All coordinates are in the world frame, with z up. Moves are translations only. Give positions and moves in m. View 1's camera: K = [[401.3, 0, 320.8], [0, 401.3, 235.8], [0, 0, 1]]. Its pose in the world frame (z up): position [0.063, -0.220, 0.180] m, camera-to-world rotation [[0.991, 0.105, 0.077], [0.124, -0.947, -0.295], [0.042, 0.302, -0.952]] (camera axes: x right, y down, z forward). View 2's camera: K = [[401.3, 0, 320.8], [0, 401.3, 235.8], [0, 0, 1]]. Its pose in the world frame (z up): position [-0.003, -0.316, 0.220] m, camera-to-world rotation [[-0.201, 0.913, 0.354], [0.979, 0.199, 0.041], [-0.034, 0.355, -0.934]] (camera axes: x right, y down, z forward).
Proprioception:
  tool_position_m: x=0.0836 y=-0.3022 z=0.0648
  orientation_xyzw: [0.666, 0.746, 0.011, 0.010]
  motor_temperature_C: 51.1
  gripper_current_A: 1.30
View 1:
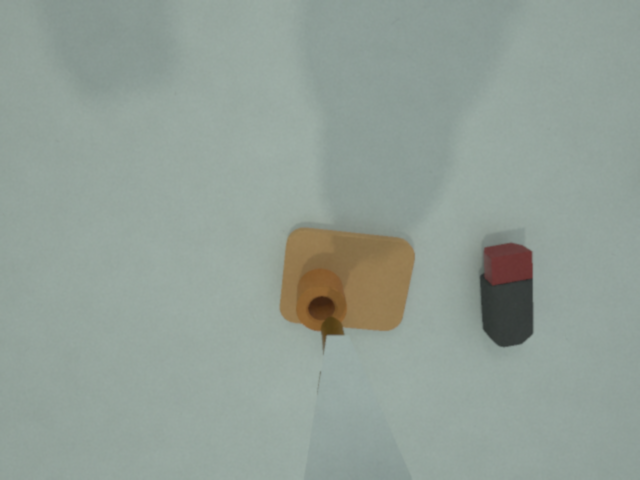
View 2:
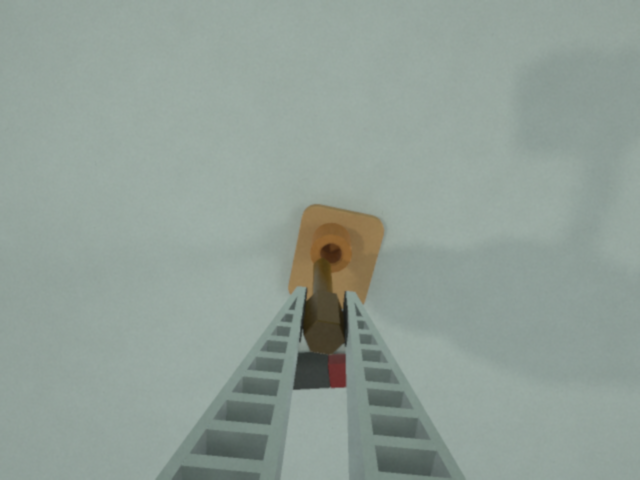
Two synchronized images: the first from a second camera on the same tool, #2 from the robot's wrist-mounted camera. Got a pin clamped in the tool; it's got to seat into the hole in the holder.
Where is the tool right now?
x=0.0836 y=-0.3022 z=0.0648
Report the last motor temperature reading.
51.1 C
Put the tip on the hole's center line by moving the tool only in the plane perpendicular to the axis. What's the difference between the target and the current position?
x=-0.0043 y=0.0040 z=0.0000
